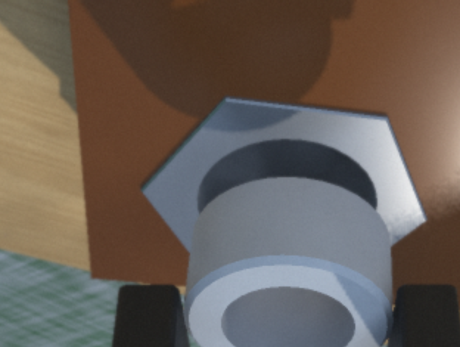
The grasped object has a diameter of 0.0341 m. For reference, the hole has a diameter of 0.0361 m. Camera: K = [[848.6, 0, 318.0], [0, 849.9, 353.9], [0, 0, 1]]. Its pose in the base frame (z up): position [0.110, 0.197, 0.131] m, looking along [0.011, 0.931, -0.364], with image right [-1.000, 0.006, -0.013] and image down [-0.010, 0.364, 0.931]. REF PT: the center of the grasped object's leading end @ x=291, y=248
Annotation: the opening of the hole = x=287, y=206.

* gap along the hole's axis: 22.4 mm
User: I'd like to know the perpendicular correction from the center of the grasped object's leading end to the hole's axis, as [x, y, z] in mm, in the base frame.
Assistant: [1.1, 13.7, 2.8]
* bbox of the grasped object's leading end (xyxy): [192, 177, 390, 306]
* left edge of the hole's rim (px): x=197, y=206
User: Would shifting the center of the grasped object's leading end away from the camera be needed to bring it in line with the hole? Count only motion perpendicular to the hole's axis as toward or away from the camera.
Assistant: yes
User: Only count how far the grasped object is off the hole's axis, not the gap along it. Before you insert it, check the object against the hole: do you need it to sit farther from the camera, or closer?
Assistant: Farther
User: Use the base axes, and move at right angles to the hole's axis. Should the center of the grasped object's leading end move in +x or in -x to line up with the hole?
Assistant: +x
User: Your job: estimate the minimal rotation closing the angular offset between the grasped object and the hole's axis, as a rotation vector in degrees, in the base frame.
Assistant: [0, -2, 0]
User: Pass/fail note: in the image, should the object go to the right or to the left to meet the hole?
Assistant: To the left
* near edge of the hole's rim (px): x=287, y=139
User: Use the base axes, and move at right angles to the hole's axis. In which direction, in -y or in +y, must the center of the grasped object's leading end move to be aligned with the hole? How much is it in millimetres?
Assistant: +y, 13.7 mm
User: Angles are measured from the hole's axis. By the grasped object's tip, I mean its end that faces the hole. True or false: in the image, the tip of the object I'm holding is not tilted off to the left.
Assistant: True
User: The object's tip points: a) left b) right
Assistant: b
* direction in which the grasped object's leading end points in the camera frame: [0.02, -0.84, 0.54]
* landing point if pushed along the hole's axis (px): x=291, y=155
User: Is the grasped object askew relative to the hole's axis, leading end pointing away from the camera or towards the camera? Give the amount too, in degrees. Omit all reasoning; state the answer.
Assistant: 0°
